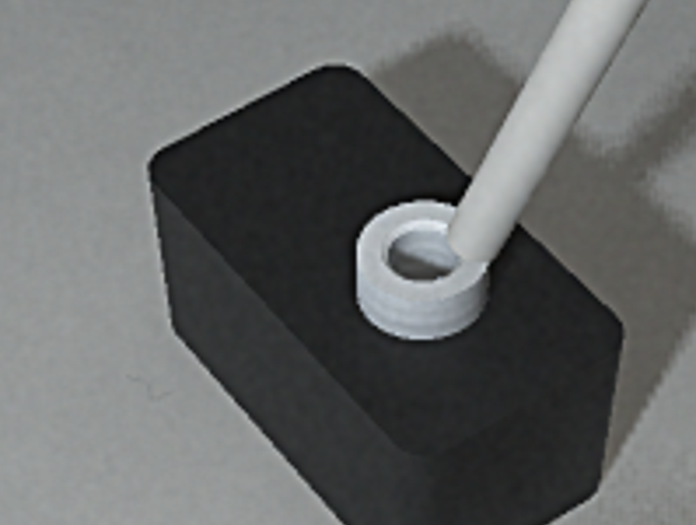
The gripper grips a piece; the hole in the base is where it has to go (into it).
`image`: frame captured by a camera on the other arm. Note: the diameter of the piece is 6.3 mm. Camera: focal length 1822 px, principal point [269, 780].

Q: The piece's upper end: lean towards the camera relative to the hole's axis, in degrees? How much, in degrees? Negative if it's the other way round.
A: 3
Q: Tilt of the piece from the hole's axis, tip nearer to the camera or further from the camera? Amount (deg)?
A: further, 3°
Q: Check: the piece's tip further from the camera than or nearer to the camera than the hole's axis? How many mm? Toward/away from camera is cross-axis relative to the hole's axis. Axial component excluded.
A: nearer, 3.2 mm
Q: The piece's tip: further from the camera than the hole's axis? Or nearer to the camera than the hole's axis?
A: nearer
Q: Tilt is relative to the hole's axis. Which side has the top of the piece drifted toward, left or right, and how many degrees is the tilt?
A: Right, 20°
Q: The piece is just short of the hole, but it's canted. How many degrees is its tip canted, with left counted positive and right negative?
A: +20°
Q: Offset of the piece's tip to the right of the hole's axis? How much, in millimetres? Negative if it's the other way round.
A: 5.4
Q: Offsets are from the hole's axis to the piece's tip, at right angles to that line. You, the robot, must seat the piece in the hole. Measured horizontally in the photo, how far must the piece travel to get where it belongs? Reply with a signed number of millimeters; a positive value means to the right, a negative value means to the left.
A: -5.4 mm
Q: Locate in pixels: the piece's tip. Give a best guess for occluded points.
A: [472, 239]
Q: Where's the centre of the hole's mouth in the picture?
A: [423, 250]
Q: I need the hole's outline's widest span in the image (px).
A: 72 px
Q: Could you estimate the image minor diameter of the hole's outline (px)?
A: 53 px
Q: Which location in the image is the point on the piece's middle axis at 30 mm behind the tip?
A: [591, 31]
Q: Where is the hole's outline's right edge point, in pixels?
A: [459, 250]
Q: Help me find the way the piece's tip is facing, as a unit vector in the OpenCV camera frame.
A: [-0.28, 0.40, 0.88]
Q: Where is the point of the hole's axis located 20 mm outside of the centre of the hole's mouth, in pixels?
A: [426, 107]
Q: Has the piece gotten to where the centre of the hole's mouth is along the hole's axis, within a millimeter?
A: no
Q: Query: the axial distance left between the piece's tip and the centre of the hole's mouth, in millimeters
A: 4.9 mm
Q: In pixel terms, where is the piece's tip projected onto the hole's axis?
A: [424, 218]
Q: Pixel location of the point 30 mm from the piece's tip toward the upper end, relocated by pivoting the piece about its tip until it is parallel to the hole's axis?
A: [484, 5]
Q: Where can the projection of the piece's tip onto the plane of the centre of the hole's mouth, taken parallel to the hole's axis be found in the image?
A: [471, 272]
